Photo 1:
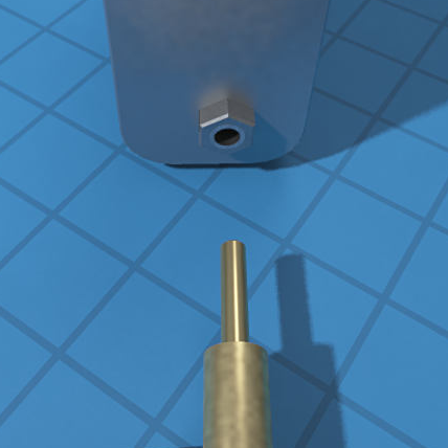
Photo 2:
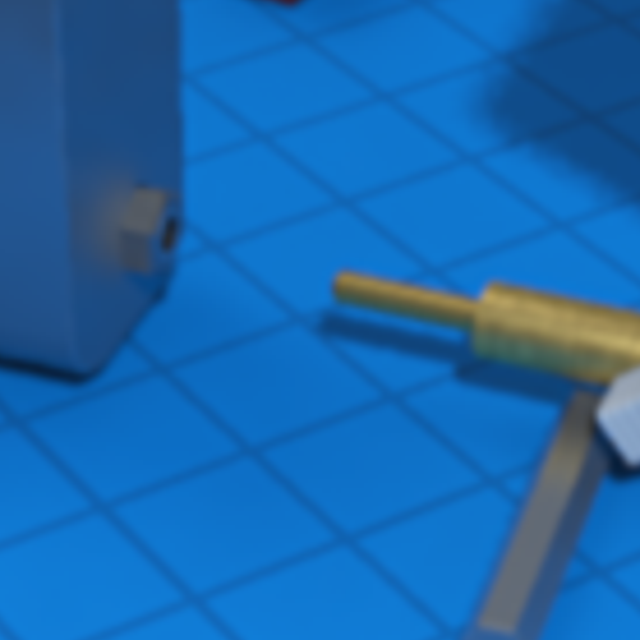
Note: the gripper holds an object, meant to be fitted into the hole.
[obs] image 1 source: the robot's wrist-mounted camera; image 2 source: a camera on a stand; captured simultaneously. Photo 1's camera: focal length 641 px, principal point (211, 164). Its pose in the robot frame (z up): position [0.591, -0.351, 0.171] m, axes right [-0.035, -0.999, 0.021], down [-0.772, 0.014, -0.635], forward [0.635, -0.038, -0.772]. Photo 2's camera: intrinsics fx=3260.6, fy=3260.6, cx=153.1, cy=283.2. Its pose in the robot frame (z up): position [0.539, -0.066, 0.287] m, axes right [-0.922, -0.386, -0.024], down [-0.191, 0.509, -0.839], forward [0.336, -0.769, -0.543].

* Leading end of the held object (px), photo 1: (232, 244)
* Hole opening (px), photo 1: (227, 136)
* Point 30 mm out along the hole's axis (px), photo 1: (237, 292)
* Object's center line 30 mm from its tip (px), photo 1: (237, 446)
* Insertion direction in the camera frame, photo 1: [-0.04, -0.77, 0.63]
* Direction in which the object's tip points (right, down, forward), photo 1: [0.00, -0.77, 0.64]
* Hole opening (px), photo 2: (169, 234)
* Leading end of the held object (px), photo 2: (335, 285)
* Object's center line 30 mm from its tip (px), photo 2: (589, 341)
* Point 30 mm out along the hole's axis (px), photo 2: (416, 284)
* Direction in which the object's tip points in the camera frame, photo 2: [-0.91, -0.20, 0.37]
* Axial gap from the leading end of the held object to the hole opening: 20.4 mm
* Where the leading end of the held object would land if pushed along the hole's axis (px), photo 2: (169, 251)
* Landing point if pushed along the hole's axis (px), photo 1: (226, 145)

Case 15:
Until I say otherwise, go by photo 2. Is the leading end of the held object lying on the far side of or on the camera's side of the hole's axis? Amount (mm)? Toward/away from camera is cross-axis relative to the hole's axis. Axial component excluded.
Far side, 1.3 mm

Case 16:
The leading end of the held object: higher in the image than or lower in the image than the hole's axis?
Lower

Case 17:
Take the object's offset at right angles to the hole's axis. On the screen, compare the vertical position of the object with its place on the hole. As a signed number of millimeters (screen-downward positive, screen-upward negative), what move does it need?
-1.9 mm

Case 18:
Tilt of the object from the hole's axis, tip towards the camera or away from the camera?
Away

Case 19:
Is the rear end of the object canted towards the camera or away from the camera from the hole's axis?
Towards

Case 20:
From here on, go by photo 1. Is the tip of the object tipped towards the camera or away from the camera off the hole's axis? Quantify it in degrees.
0°

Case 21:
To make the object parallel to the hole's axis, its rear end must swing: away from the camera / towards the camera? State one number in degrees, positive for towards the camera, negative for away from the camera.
0

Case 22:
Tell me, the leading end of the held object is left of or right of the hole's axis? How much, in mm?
Left, 0.2 mm
